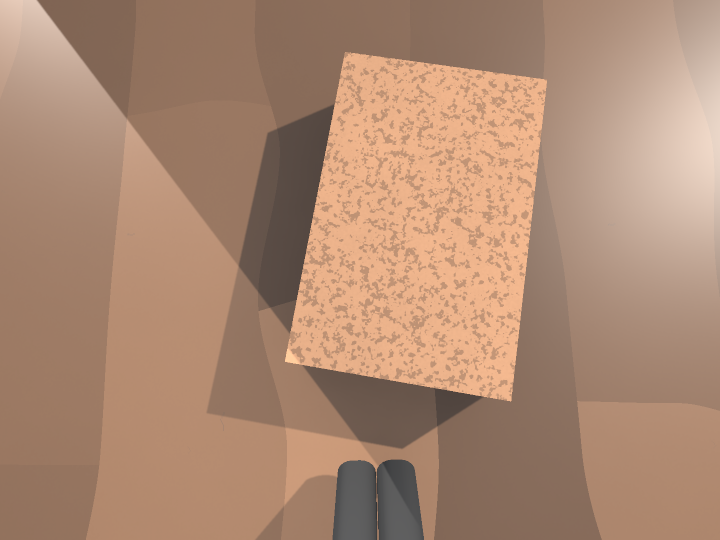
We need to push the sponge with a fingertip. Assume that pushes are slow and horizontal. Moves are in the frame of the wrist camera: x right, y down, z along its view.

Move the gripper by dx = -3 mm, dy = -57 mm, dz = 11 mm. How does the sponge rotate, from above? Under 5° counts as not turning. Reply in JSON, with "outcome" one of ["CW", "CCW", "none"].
{"outcome": "CW"}

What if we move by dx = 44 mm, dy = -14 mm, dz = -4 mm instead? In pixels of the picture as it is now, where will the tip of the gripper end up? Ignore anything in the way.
(527, 425)

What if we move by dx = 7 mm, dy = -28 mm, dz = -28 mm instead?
(408, 398)
